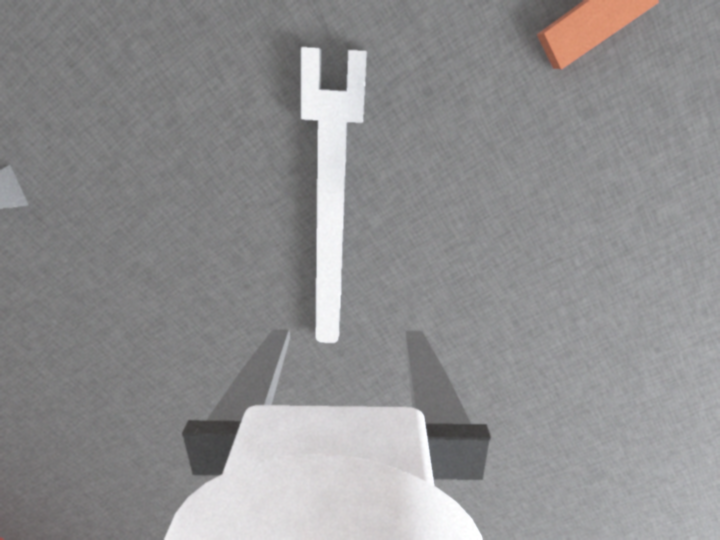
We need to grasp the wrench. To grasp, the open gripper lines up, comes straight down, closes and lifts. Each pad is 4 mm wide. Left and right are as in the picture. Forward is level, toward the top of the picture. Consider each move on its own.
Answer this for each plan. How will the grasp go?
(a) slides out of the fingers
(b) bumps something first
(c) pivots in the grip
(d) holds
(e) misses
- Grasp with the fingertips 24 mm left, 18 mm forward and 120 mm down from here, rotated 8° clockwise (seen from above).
e
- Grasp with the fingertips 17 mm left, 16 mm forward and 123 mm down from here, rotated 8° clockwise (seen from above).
e
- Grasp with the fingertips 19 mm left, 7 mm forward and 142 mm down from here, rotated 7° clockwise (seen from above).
b
